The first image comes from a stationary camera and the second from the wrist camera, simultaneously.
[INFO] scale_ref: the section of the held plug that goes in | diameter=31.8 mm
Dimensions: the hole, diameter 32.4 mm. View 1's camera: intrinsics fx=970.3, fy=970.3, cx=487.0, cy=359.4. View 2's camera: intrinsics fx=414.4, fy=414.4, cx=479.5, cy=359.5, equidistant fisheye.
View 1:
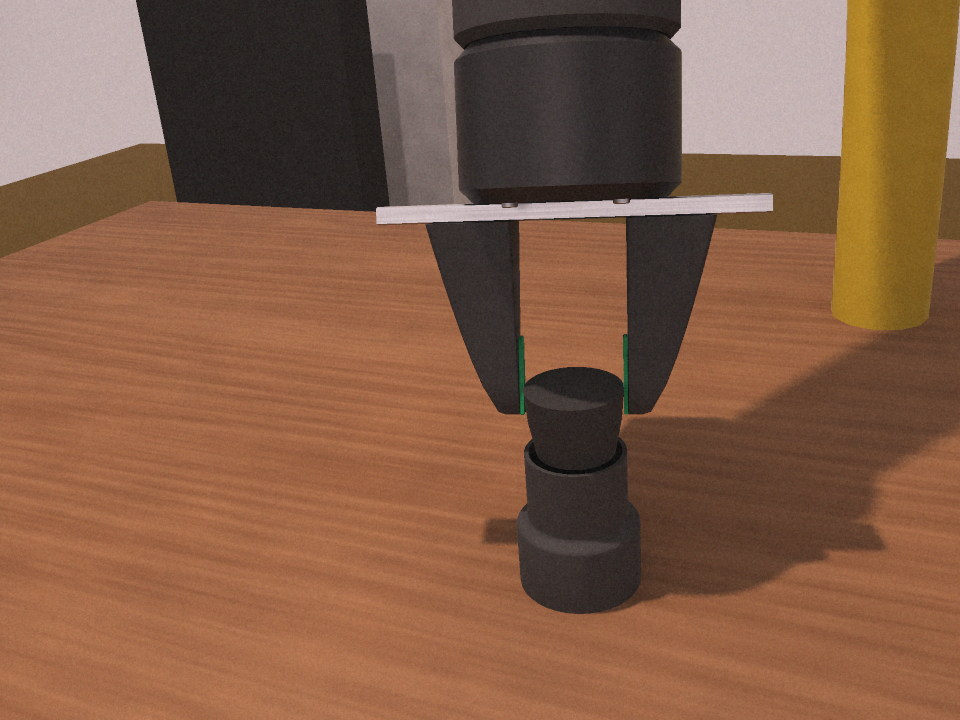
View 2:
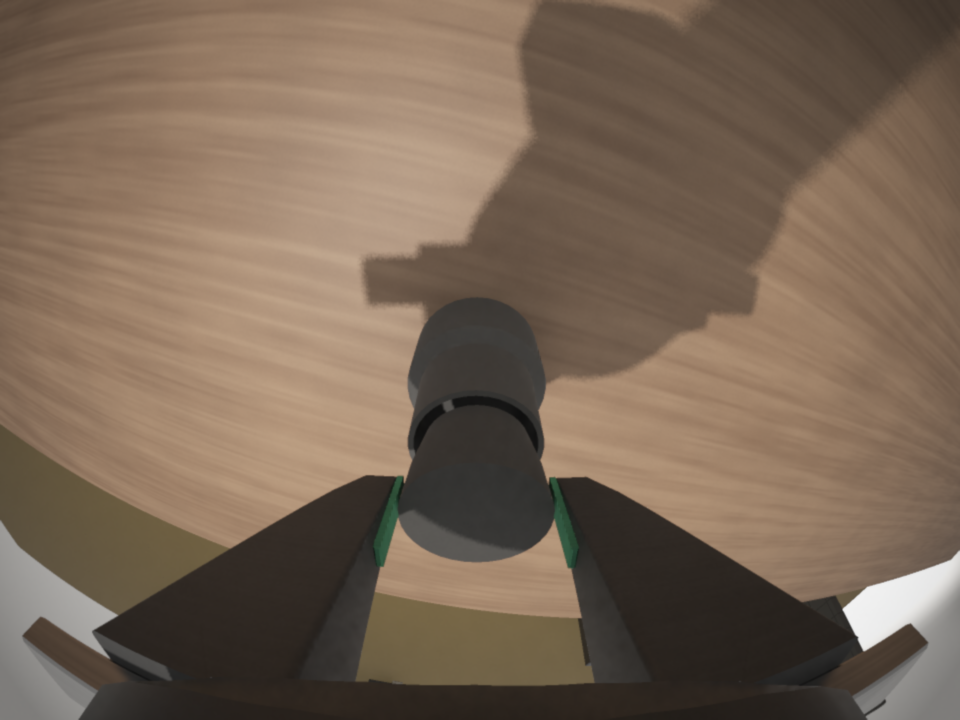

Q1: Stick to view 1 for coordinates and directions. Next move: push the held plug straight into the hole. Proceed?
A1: Yes. It's lined up and straight, so guide it straight in.

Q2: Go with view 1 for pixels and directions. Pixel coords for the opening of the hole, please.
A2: (575, 450)

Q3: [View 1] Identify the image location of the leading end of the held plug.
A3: (575, 449)

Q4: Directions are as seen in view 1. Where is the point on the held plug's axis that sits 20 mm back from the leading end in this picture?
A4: (573, 397)

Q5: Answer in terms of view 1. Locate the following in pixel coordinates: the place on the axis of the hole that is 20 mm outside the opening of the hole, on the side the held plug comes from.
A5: (573, 398)

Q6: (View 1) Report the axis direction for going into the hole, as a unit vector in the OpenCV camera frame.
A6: [0.07, 0.91, 0.40]

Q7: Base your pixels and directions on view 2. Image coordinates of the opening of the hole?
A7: (475, 448)

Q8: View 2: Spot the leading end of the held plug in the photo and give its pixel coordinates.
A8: (476, 448)

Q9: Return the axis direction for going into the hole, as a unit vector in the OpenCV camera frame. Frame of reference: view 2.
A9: [0.00, -0.47, 0.88]

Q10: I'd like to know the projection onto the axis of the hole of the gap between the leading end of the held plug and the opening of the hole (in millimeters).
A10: 0 mm

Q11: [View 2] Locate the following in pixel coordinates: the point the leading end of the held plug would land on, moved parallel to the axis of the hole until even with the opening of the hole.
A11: (476, 448)

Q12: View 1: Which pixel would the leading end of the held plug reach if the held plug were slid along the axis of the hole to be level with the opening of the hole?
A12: (575, 450)

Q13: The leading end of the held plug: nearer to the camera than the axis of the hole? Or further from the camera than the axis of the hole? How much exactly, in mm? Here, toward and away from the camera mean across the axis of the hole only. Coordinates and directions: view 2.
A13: 0 mm
